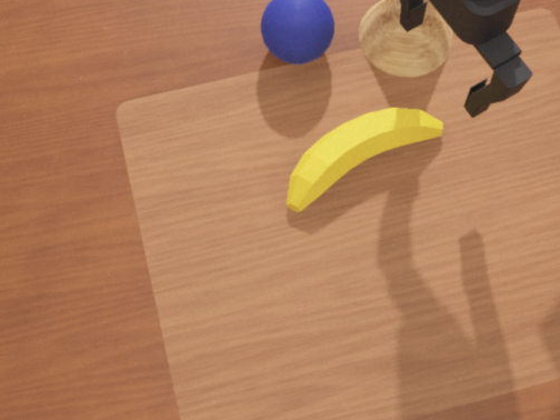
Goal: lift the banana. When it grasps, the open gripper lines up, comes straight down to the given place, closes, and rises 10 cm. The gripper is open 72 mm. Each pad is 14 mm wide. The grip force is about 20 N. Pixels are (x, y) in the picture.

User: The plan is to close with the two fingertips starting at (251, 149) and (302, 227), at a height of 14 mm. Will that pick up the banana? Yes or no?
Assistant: No
